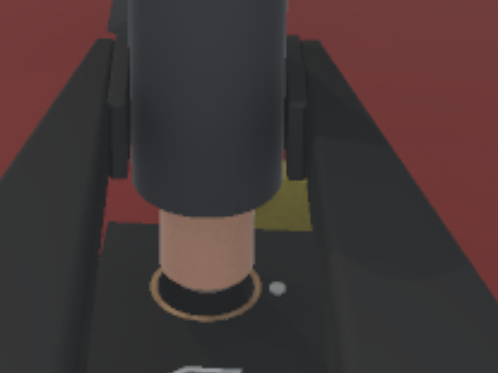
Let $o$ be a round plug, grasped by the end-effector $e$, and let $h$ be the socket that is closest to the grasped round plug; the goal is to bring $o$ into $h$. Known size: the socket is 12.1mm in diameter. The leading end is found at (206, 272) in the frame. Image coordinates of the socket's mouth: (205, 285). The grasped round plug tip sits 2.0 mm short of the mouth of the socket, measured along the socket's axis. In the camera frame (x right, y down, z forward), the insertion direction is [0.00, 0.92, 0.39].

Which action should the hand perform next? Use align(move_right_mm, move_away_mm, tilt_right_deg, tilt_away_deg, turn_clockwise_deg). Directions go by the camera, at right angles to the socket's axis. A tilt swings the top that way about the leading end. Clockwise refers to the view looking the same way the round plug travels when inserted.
align(-0.1, 0.0, 0, 0, 0)
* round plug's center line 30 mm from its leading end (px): (207, 56)
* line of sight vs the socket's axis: 53°
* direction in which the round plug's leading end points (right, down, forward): [0.00, 0.92, 0.39]
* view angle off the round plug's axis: 54°
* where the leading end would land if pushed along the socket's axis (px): (206, 286)
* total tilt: 0°
